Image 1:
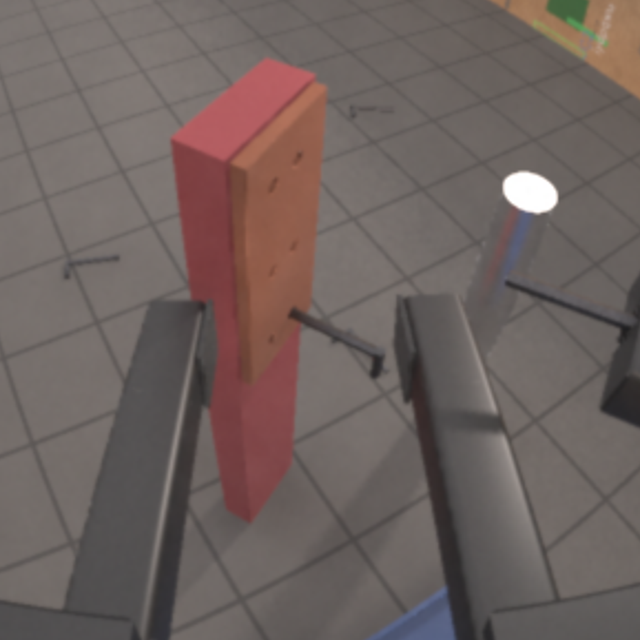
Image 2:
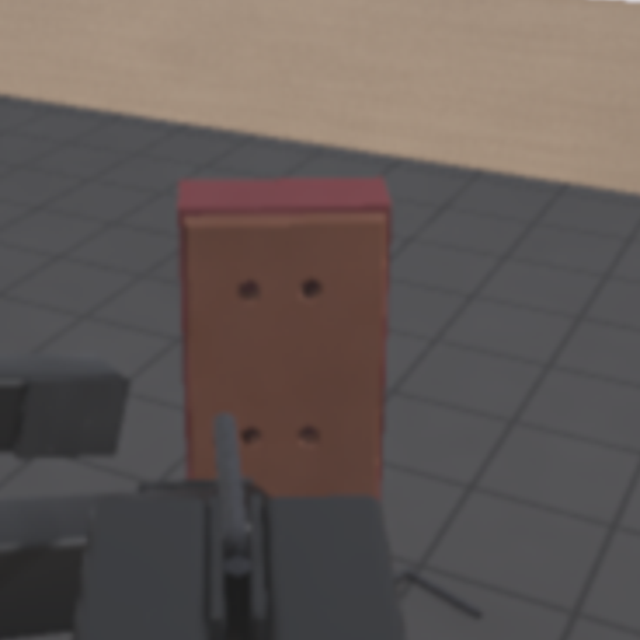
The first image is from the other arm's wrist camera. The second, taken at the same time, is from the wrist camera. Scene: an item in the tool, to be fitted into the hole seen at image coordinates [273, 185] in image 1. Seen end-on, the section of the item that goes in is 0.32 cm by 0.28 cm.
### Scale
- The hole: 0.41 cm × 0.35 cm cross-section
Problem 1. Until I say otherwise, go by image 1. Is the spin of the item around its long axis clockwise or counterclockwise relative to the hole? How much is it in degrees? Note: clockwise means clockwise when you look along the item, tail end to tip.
Can't tell exactly from this view: somewhere between 29° clockwise and 15° counterclockwise. A closer look or another angle would help.
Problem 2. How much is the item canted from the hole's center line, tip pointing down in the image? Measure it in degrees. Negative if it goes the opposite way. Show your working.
Tip at [507, 277]
20 mm back along its center line: [607, 314]
If it were straight, that would be at [606, 317]
The difference has a component of 3.3 px up in the image
At about 5.6 px/mm, that's 3.3 / 5.6 = 0.6 mm
Its tail end leans asin(0.6 / 20) = 2° that way, so its tip points down in the image
Answer: 2
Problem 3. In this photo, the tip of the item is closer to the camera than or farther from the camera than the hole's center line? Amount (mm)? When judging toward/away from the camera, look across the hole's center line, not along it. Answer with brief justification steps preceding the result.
Image 1: tip at [507, 277], hole at [273, 185]
Image 2: tip at [224, 421], hole at [249, 291]
Let g be the gap along the axis, d the offset away from image 1's camera, and s the offset downward in image 1
s ≈ -1.0 mm
In image 1 it looks 45.0 mm out along the axis: 0.92 g + 0.38 d = 45.0
In image 2 it looks -4.1 mm across the axis (right is positive): 0.65 d - 0.76 s = -4.1
Solving: g = 52.0 mm, d = -7.5 mm
Answer: Closer, 7.5 mm
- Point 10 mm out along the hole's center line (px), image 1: [315, 203]
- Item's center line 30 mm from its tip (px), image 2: [237, 569]
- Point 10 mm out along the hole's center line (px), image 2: [250, 318]
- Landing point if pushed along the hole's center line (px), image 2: [222, 258]
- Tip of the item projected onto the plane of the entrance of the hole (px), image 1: [262, 175]
